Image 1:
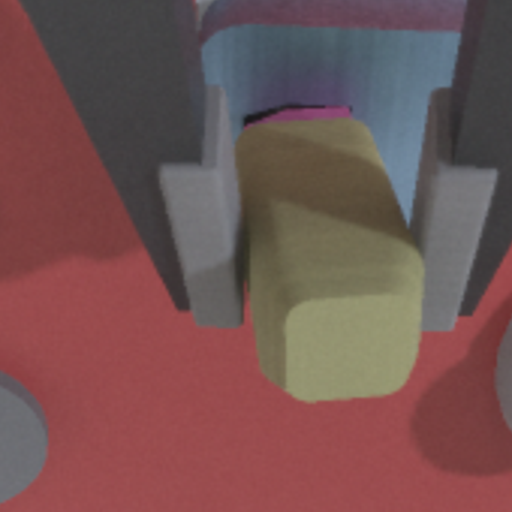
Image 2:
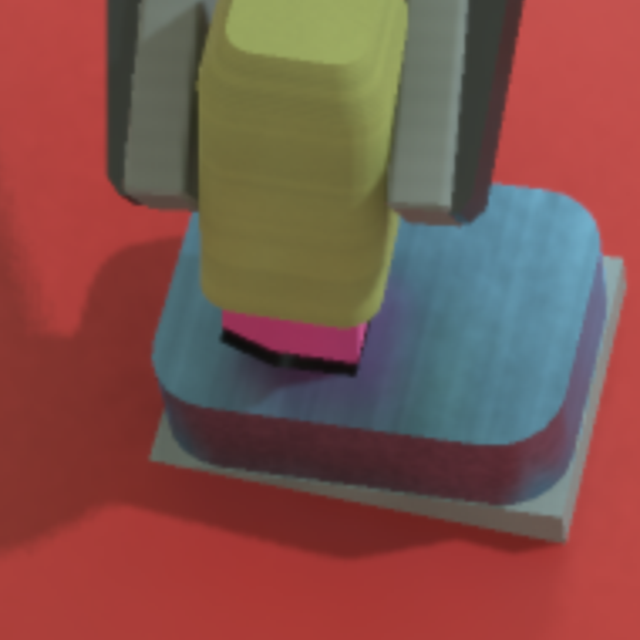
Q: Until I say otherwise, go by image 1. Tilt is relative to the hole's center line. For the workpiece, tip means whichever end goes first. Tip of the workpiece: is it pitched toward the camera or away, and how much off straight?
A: Away, 5°

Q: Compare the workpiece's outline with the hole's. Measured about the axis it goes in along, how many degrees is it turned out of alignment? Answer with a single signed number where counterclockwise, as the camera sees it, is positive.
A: +3 degrees

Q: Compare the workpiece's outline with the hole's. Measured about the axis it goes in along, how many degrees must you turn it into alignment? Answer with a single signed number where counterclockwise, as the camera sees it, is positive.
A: -3 degrees

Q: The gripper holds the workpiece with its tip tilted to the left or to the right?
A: The tip is tilted to the left.

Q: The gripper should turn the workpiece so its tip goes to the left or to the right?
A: So the tip goes to the right.

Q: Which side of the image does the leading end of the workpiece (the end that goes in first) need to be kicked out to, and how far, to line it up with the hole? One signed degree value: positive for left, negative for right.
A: -7°
